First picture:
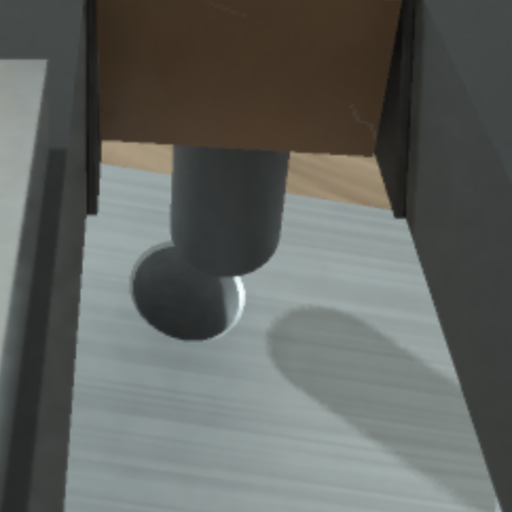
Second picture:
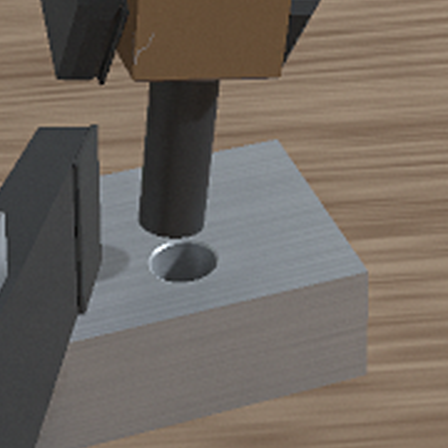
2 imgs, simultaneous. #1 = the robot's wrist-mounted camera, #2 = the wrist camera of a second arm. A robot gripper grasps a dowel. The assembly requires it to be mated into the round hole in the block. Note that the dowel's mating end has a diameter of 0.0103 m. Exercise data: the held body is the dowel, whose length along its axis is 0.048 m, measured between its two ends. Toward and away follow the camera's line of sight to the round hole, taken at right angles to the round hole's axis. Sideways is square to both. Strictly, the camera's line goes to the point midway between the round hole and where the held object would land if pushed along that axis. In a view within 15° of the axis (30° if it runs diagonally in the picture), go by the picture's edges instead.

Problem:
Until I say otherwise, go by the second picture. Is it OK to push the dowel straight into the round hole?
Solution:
No. Swing the dowel's top 9° left and 5° closer to the camera, pivoting on its tip. Shift the dowel 0.13 cm right and 0.18 cm farther from the camera. Then slide it straight in.
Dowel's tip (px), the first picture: (225,228)
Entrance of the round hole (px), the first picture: (187,290)
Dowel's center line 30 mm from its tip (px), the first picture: (240,29)
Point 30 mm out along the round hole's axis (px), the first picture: (259,101)
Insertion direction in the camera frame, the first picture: [-0.17, 0.67, 0.72]
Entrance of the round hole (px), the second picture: (183,260)
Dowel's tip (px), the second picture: (171,221)
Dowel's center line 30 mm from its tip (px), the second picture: (188,40)
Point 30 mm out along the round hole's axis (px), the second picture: (168,96)
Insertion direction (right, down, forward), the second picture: [0.06, 0.86, 0.51]
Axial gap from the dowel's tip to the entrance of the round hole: 0.90 cm
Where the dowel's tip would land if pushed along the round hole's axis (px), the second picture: (175,268)
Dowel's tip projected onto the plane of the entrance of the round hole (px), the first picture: (204,280)
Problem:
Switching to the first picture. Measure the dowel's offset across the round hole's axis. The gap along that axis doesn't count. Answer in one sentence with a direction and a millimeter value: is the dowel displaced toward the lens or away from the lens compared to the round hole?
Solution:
It is displaced 1.9 mm away from the lens.
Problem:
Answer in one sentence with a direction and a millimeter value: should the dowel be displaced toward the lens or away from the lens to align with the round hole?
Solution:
It should be displaced 1.9 mm toward the lens.
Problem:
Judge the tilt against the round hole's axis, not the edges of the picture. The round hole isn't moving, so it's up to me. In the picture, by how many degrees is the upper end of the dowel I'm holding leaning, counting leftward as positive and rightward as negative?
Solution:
9°
